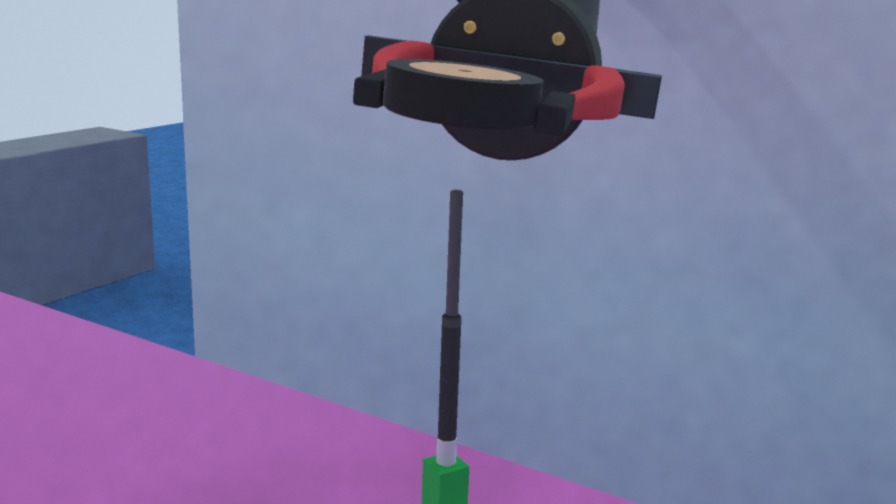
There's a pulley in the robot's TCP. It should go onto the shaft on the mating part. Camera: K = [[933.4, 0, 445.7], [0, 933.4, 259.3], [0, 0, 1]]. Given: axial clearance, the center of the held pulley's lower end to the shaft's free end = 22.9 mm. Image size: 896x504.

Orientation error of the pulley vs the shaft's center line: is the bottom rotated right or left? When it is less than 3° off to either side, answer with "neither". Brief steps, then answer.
Bottom at (460, 114)
10 mm back along its center line: (464, 79)
If it were straight, that would be at (461, 79)
The difference has a component of 2.7 px right
At about 3.47 px/mm, that's 2.7 / 3.47 = 0.8 mm
Its back end leans asin(0.8 / 10) = 5° that way, so its bottom points left
Answer: left
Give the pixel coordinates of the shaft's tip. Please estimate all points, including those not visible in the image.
(456, 191)
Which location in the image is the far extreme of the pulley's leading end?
(460, 103)
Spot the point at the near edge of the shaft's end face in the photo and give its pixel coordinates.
(456, 192)
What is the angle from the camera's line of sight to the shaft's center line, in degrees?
77°
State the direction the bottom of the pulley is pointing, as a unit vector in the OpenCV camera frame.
[-0.11, 0.95, 0.30]
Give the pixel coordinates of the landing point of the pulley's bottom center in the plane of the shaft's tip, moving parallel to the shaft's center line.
(456, 191)
